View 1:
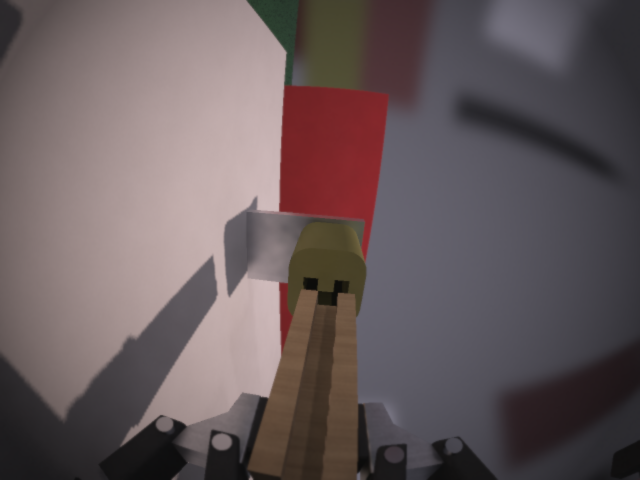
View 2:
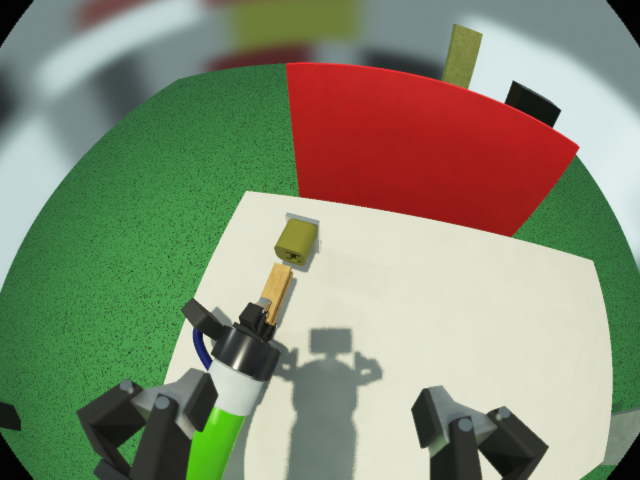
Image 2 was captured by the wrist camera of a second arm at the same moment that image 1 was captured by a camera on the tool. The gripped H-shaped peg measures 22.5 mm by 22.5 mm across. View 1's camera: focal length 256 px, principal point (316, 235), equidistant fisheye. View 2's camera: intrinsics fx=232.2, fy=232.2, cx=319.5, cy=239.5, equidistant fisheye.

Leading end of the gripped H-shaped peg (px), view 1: (326, 313)
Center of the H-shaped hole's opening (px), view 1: (324, 298)
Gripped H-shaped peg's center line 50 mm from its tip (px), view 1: (312, 412)
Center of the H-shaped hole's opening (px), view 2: (293, 257)
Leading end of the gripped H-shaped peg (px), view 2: (284, 268)
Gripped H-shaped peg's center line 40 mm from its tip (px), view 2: (273, 295)
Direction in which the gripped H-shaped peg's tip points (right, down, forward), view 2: [0.29, -0.82, 0.49]
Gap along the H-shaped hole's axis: 18.9 mm
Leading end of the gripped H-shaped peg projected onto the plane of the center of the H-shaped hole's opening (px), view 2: (290, 256)
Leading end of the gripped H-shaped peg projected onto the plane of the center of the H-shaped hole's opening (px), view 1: (327, 291)

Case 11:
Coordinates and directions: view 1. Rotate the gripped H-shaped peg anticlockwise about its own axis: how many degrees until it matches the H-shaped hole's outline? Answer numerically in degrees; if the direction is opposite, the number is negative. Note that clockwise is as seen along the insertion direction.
-1

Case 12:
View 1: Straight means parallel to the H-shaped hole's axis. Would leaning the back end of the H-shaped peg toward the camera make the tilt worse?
No

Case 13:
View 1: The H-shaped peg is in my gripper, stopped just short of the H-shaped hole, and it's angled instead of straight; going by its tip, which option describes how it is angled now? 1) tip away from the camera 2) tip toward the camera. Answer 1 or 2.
2

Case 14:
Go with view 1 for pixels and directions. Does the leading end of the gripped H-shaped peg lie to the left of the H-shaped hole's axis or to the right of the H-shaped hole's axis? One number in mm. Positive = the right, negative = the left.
1.2

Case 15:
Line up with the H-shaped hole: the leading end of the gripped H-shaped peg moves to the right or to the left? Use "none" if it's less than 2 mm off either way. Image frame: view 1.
none

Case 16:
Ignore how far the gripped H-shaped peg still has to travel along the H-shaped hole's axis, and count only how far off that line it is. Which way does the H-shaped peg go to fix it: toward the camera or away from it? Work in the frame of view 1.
Away from the camera, 4.5 mm.

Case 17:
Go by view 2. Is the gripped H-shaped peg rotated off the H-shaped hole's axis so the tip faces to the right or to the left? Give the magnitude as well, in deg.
Left, 3°

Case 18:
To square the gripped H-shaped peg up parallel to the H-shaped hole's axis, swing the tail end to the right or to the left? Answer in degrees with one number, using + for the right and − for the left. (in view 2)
-3
